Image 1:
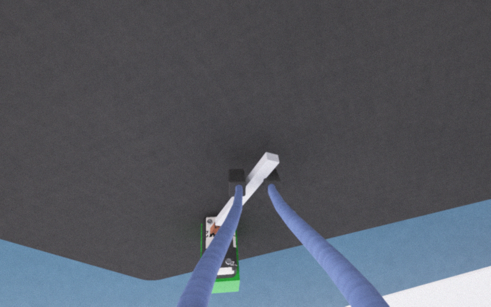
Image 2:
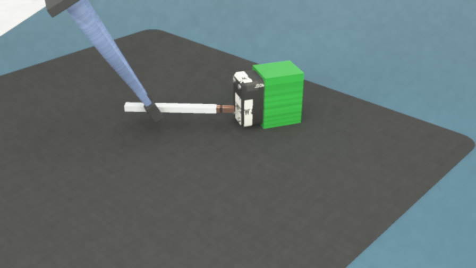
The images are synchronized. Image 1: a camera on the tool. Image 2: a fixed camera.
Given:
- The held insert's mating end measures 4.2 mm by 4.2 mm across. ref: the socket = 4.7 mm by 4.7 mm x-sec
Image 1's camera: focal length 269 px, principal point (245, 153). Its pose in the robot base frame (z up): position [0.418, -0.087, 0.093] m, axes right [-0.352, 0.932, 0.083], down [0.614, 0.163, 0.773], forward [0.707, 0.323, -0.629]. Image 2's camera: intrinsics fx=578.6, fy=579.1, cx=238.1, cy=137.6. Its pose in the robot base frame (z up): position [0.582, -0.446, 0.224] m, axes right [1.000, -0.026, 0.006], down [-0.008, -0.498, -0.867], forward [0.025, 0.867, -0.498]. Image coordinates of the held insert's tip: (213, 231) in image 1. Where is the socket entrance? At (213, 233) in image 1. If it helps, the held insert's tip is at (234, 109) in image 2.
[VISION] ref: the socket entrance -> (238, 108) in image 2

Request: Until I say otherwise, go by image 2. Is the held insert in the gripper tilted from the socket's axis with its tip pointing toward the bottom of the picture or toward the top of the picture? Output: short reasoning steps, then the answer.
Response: Tip at (234, 109)
50 mm back along its center line: (171, 107)
If it were straight, that would be at (172, 118)
The difference has a component of 11.1 px toward the top of the picture
At about 1.29 px/mm, that's 11.1 / 1.29 = 8.6 mm
Its back end leans asin(8.6 / 50) = 10° that way, so its tip points toward the bottom of the picture
Answer: Down
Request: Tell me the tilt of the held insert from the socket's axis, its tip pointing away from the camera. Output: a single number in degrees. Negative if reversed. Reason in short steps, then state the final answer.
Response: If it were straight, the held insert would be seen about 73° from end-on
It's seen about 92° from end-on
Its back end leans 92 - 73 = 19° further from the camera, so its tip points nearer to the camera
Answer: -19
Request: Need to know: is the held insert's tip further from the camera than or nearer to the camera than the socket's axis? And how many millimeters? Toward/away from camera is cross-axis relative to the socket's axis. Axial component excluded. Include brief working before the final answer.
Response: Image 2: tip at (234, 109), socket at (238, 108)
Image 1: tip at (213, 231), socket at (213, 233)
Let g be the gap along the axis, d the offset away from image 2's camera, and s the offset downward in image 2
s ≈ -0.1 mm
In image 2 it looks 3.7 mm out along the axis: 0.96 g + 0.3 d = 3.7
In image 1 it looks 0.0 mm across the axis (right is positive): 0.92 d - 0.39 s = 0.0
Solving: g = 3.9 mm, d = 0.0 mm
Answer: 0.0 mm
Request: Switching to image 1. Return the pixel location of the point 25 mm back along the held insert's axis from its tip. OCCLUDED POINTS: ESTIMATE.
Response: (225, 215)
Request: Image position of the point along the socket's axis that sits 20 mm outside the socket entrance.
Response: (211, 220)
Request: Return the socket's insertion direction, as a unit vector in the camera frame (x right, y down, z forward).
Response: [-0.05, 0.63, 0.77]
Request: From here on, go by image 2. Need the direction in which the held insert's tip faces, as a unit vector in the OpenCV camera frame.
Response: [1.00, 0.02, -0.03]
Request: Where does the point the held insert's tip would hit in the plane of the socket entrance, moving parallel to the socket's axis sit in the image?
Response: (238, 108)
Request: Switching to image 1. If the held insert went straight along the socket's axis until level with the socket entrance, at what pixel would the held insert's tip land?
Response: (213, 233)
